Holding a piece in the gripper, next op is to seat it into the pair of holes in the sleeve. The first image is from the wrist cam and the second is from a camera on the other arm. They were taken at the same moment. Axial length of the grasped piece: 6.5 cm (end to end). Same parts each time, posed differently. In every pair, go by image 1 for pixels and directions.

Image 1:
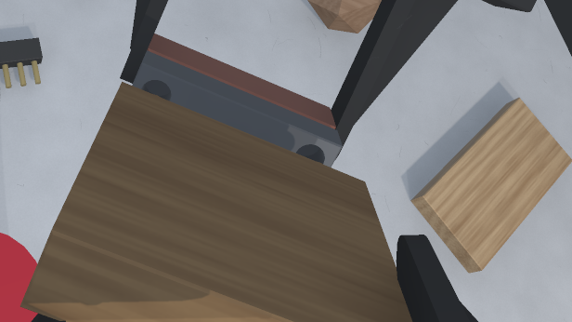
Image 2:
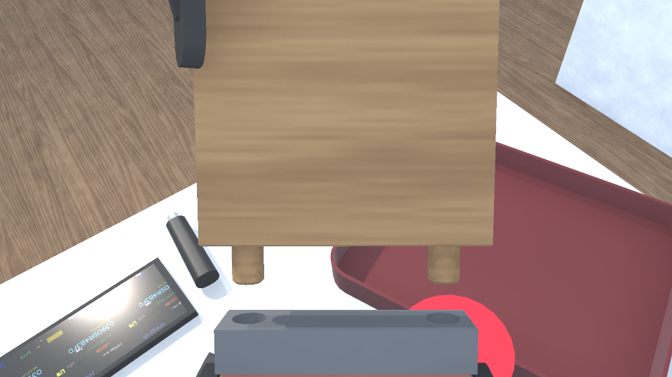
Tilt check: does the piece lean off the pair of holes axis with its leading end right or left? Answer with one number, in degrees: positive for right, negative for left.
0
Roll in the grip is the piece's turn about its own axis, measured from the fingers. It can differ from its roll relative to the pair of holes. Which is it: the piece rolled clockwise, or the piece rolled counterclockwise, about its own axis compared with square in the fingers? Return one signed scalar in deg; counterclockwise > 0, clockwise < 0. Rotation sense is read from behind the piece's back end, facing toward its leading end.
-25
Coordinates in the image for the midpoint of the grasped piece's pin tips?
[234, 140]
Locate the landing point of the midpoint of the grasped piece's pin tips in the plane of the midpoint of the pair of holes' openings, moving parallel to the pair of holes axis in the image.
[234, 126]
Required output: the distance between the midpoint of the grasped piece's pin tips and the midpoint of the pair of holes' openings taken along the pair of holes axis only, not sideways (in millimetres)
7.8

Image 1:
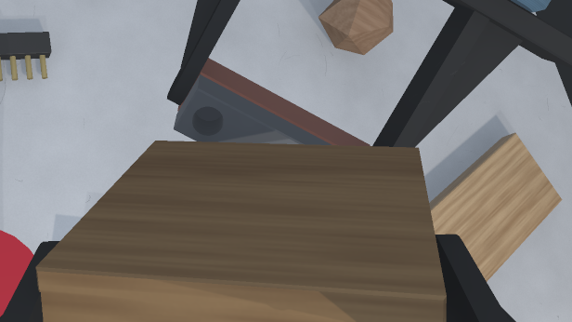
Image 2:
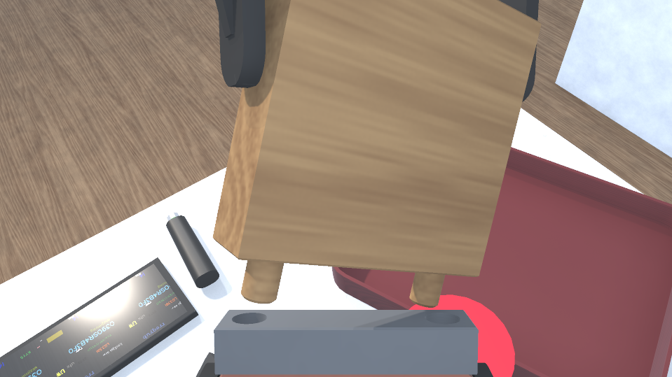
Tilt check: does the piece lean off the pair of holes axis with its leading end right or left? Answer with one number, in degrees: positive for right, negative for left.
10
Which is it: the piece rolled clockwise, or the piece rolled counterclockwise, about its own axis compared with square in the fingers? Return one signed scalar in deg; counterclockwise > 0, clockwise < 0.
1
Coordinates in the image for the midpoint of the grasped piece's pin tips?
[287, 158]
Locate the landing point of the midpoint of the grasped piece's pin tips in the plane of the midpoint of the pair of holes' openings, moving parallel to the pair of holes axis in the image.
[286, 149]
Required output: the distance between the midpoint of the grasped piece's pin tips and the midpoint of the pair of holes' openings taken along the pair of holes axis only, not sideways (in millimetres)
4.5

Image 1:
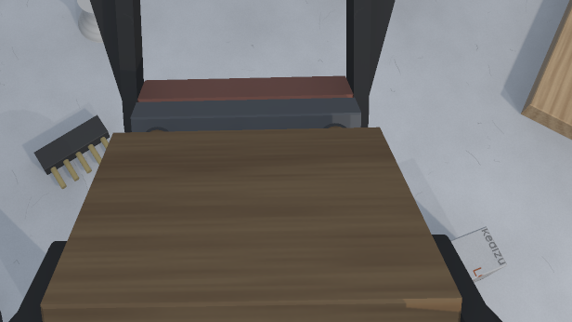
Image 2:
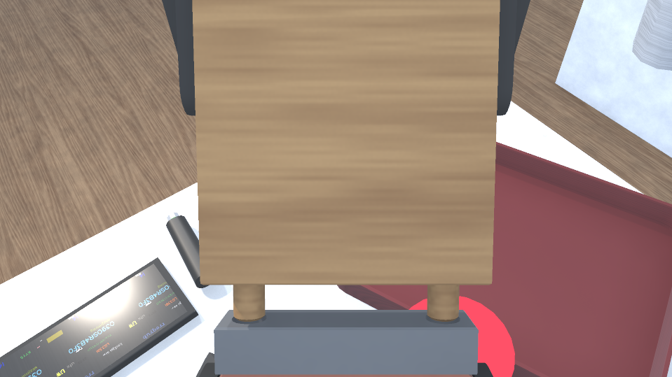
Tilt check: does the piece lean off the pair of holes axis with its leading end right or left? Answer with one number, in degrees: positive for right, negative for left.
0
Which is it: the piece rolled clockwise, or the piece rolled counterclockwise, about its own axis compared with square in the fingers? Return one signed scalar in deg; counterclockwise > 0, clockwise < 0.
0
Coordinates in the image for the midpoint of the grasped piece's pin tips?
[246, 140]
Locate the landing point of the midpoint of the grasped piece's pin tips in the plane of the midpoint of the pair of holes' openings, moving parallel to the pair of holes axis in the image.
[246, 139]
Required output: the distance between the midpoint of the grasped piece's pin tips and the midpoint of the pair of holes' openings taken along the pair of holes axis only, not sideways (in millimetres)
0.1
